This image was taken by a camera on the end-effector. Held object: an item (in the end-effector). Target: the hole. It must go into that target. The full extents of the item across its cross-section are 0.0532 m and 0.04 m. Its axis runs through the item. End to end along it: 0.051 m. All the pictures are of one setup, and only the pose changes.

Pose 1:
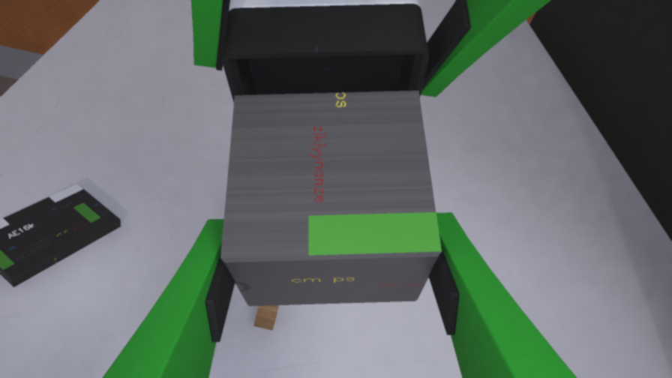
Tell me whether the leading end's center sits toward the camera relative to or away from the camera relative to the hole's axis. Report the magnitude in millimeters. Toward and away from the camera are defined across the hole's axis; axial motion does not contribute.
0.0 mm
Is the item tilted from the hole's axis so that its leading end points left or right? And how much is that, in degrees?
0°
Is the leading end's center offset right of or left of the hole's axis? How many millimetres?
0.0 mm

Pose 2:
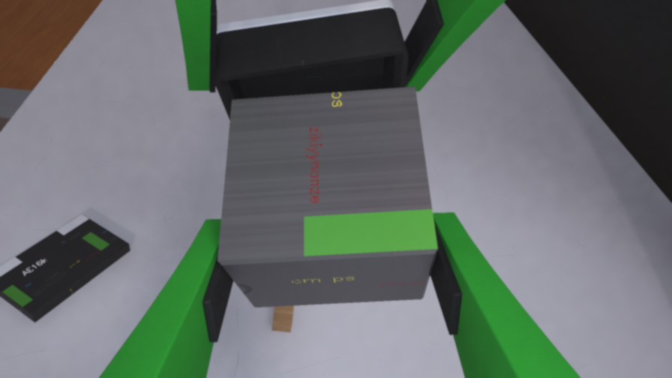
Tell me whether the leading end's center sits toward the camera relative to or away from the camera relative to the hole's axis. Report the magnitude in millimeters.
toward, 8.2 mm
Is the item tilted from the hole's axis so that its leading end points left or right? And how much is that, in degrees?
right, 6°
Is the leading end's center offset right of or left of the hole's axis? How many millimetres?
right, 2.4 mm

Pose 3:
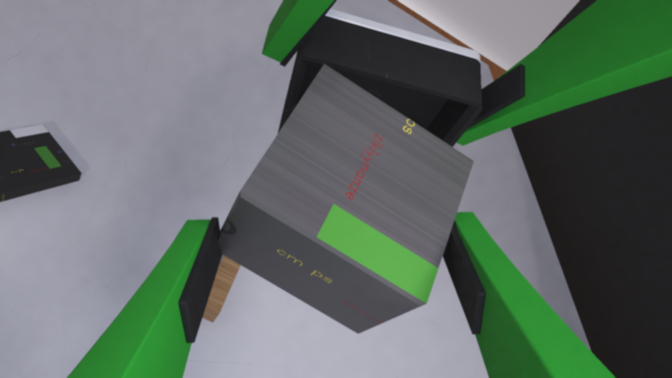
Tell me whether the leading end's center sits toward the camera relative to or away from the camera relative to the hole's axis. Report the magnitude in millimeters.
toward, 5.0 mm
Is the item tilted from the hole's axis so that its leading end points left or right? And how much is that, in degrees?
right, 16°
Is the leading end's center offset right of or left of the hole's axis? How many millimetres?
right, 1.2 mm

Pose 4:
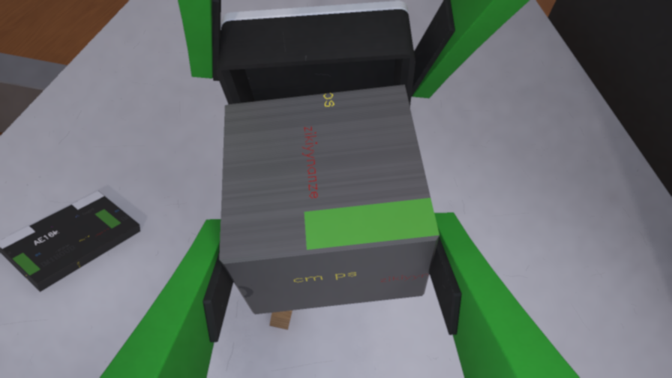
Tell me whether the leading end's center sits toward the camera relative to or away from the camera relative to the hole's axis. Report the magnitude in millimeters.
toward, 2.9 mm
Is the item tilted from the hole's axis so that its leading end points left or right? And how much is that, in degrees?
left, 4°
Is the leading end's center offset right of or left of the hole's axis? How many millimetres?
left, 0.3 mm

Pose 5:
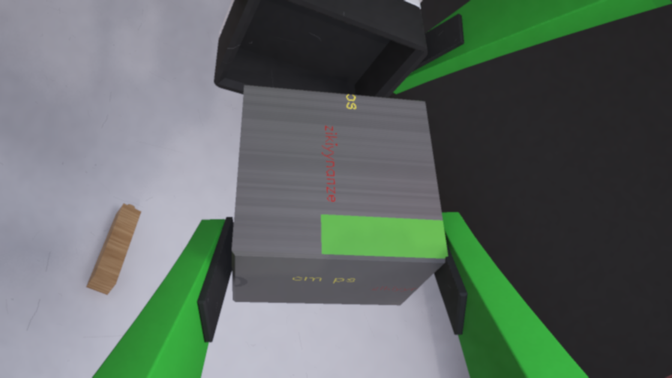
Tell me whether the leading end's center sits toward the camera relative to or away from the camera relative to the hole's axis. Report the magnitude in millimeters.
away, 1.2 mm
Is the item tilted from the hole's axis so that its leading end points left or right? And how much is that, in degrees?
0°
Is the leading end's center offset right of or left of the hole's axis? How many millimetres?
right, 2.4 mm

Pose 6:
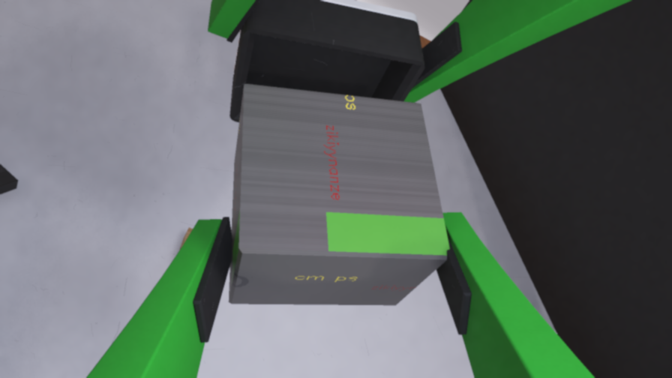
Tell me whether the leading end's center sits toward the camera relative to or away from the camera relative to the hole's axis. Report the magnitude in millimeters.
toward, 8.2 mm
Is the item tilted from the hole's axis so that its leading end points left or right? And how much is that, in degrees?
left, 2°
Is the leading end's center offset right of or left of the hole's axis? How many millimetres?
left, 0.4 mm

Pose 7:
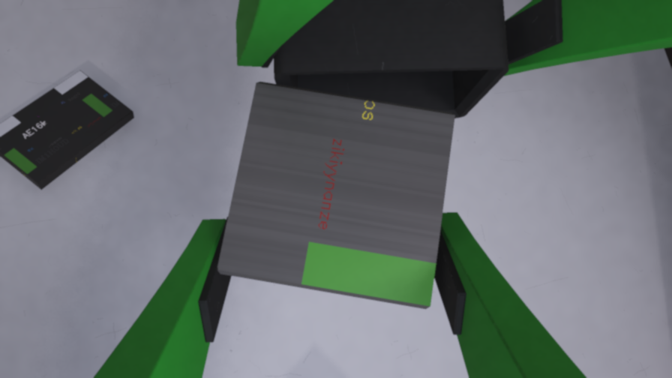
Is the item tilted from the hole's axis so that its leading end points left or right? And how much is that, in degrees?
right, 11°
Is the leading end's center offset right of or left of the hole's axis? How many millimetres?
left, 9.6 mm

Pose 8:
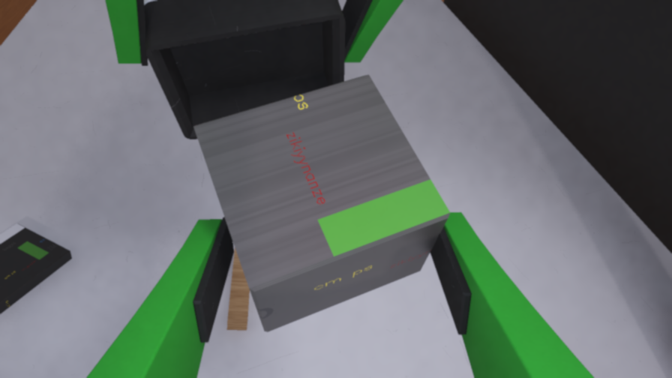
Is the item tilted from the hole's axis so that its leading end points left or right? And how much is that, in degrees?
left, 9°
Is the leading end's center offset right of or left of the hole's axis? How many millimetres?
right, 5.7 mm
